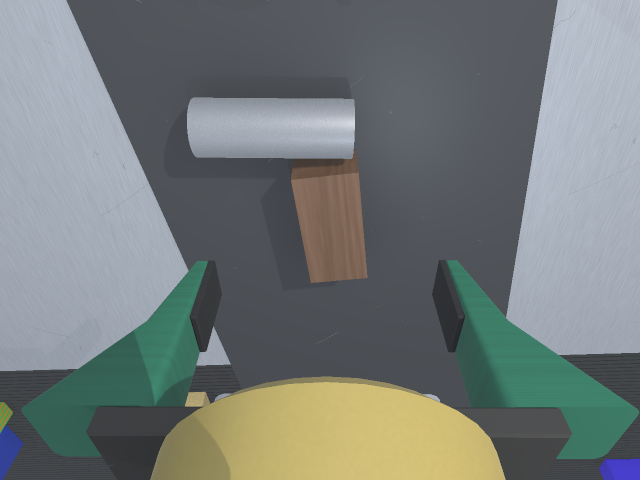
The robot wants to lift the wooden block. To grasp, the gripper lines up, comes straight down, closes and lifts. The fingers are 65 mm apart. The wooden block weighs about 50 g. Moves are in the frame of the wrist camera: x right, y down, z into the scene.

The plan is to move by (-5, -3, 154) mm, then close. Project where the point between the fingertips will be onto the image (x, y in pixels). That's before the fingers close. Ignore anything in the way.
(315, 252)

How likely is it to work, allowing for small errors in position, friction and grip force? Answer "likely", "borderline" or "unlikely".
borderline

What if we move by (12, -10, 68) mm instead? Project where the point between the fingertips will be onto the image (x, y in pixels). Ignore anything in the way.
(350, 242)

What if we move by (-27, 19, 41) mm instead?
(258, 317)

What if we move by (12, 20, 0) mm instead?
(366, 343)

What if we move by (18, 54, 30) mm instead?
(372, 416)
